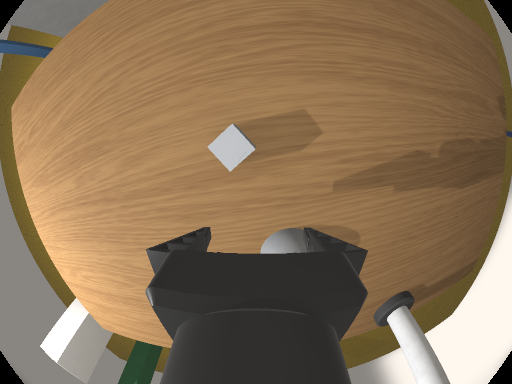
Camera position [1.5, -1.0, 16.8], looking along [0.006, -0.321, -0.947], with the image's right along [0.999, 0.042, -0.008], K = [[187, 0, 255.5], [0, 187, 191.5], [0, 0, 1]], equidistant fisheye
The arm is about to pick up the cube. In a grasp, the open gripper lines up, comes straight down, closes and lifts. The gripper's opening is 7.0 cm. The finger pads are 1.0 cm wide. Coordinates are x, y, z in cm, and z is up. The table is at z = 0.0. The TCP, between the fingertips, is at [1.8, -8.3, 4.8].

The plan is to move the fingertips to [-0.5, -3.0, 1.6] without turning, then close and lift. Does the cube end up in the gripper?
Yes
